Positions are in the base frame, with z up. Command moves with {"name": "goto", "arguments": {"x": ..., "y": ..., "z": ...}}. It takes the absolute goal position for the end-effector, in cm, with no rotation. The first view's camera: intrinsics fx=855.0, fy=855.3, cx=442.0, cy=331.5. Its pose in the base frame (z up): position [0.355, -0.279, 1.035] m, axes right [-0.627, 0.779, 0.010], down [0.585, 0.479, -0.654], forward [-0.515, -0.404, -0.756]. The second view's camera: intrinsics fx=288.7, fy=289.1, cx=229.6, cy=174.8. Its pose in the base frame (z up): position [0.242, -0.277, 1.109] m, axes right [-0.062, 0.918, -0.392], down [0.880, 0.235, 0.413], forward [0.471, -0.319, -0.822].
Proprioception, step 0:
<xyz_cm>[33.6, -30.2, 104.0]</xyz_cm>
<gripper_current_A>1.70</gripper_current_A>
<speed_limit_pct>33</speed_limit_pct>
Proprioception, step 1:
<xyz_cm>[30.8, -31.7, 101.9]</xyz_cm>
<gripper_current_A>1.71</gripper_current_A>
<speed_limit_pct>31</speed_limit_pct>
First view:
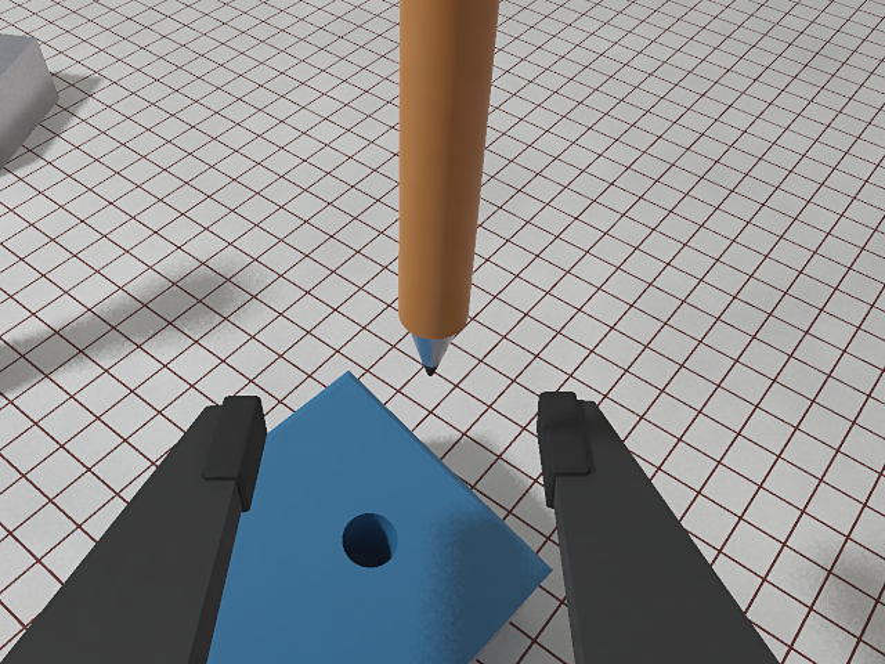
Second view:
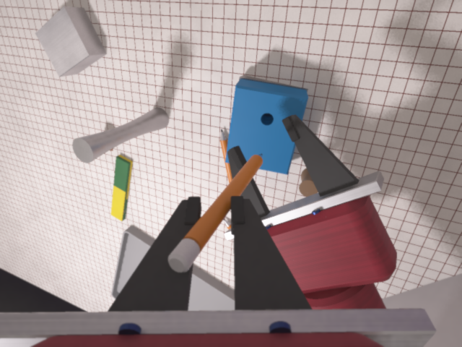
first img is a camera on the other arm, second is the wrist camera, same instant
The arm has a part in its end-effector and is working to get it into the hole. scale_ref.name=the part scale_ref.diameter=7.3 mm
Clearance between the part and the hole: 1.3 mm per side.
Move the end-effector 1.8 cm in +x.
{"name": "goto", "arguments": {"x": 32.6, "y": -31.7, "z": 101.9}}

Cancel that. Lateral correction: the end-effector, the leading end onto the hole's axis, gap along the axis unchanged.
{"name": "goto", "arguments": {"x": 30.7, "y": -31.8, "z": 101.9}}

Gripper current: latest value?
1.71 A

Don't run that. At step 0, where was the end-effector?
[33.6, -30.2, 104.0]

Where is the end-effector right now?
[30.8, -31.7, 101.9]
